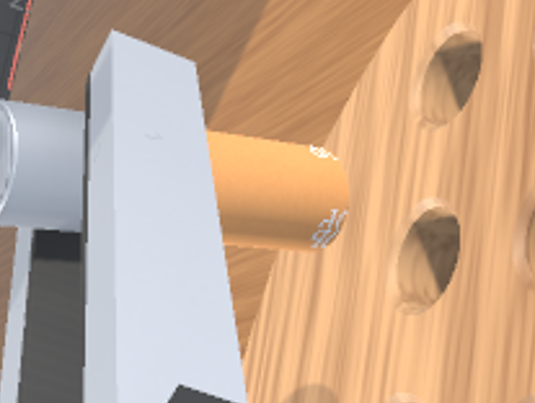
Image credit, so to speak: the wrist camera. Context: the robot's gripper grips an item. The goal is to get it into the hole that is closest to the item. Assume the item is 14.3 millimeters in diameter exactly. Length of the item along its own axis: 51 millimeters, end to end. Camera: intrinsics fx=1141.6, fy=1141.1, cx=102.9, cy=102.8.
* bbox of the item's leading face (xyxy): [279, 147, 351, 252]
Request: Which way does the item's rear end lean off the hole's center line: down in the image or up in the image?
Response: down
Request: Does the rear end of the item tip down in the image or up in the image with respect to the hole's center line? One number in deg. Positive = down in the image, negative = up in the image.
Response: +9
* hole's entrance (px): (421, 255)
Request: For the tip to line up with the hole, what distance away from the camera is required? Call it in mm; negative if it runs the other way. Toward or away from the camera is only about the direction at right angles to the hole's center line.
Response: +3
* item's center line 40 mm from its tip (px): (60, 169)
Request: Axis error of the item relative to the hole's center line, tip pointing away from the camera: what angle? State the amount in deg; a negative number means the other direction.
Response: +16
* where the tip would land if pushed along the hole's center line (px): (440, 241)
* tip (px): (313, 199)
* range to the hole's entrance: 17.2 cm
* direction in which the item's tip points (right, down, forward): [0.84, 0.13, 0.52]
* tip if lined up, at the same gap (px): (297, 215)
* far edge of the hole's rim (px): (394, 246)
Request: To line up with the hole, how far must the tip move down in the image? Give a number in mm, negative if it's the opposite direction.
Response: +3
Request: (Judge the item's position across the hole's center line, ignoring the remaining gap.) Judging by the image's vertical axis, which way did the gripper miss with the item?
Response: Up
